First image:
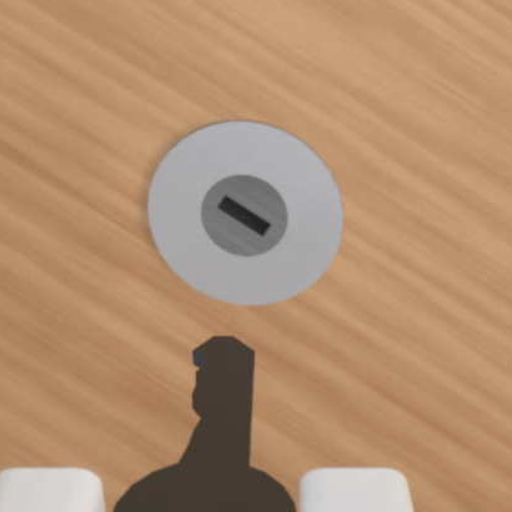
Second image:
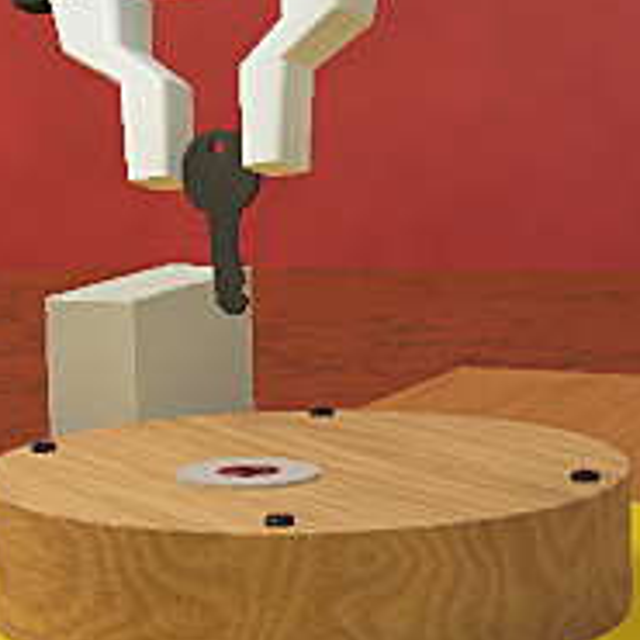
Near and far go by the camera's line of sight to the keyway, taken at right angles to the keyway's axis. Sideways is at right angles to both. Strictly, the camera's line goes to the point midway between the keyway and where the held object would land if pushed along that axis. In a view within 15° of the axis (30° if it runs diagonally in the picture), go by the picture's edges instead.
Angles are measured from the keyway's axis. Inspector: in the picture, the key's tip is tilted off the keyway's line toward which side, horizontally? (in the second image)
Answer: Right

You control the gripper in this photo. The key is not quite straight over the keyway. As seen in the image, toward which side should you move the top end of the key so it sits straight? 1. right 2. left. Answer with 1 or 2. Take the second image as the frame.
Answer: 1

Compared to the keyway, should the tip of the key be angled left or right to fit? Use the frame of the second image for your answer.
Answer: Left.

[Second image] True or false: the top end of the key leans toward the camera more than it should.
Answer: False

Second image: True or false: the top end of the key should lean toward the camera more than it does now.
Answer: True

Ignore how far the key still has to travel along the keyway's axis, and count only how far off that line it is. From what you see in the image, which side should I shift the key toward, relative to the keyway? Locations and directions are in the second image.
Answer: The right

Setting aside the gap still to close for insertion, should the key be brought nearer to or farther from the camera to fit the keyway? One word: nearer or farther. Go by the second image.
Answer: nearer

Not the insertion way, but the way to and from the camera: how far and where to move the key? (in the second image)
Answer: 3 mm closer to the camera
